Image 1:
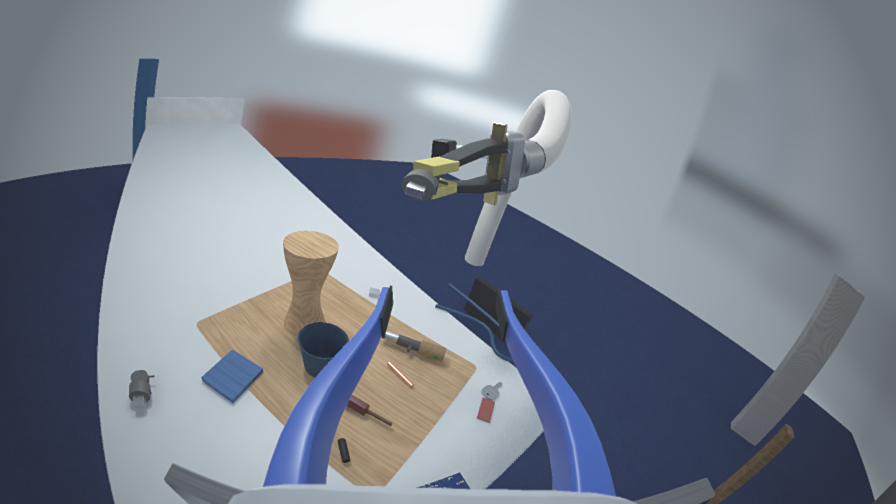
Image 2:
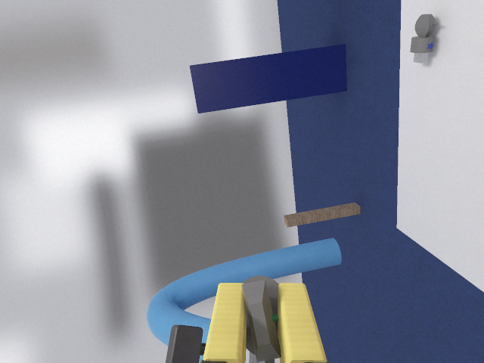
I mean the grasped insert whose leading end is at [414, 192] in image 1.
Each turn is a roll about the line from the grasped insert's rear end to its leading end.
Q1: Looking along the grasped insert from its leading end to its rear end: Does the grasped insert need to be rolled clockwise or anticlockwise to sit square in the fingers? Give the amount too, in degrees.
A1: 12 deg anticlockwise
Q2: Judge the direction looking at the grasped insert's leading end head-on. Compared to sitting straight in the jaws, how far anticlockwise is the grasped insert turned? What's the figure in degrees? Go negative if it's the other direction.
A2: -12
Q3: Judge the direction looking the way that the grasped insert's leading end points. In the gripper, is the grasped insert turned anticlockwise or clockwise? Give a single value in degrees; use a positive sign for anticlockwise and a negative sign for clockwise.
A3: +12
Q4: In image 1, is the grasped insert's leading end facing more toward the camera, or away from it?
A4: Toward
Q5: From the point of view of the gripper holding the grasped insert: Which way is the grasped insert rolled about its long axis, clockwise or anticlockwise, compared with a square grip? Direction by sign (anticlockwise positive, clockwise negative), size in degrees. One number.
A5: +12
